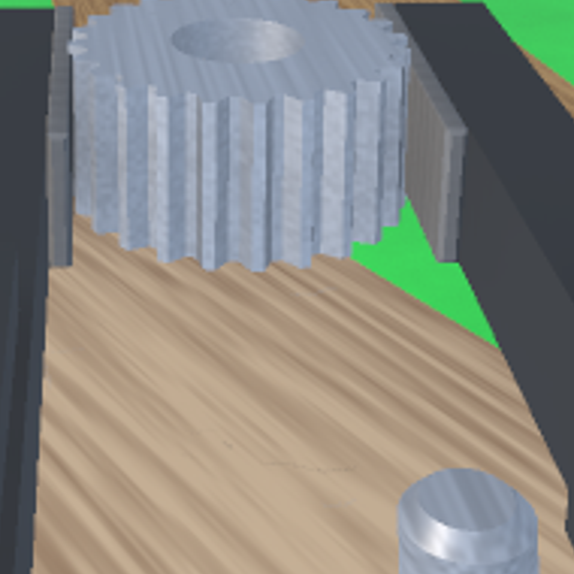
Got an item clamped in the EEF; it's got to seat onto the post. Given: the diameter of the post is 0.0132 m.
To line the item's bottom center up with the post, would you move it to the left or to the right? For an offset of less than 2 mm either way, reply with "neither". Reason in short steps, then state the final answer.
Bottom at [236, 189], post at [466, 498]
Gap along the axis ≈ 24.4 mm
Pushed straight on, it lands at [248, 390]
Its miss has a component of 212.3 px to the left
Scale that way ≈ 9.79 px/mm
Offset = 212.3 / 9.79 = 21.7 mm
Answer: right
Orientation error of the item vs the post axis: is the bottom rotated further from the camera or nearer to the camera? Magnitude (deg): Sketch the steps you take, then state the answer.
If it were straight, the item would be seen about 64° from end-on
It's seen about 64° from end-on
Its tail end leans 64 - 64 = 0°
Answer: 0 deg
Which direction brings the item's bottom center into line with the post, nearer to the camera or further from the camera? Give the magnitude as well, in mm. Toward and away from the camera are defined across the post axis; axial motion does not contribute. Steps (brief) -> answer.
Bottom at [236, 189], post at [466, 498]
Gap along the axis ≈ 24.4 mm
Pushed straight on, it lands at [248, 390]
Its miss has a component of 101.5 px further from the camera
Scale that way ≈ 6.06 px/mm
Offset = 101.5 / 6.06 = 16.7 mm
Answer: 16.7 mm nearer
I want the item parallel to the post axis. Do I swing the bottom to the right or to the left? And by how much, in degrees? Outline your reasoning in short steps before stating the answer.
Bottom at [236, 189]
10 mm back along its center line: [236, 101]
If it were straight, that would be at [230, 101]
The difference has a component of 5.9 px to the right
At about 9.51 px/mm, that's 5.9 / 9.51 = 0.6 mm
Its tail end leans asin(0.6 / 10) = 3° that way, so its bottom points to the left
Answer: 3 deg right
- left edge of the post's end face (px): [417, 496]
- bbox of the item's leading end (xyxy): [89, 129, 386, 262]
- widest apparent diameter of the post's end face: 99 px
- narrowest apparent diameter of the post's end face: 62 px
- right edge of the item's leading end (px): [387, 196]
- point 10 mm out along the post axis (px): [464, 406]
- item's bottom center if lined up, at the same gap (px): [461, 269]
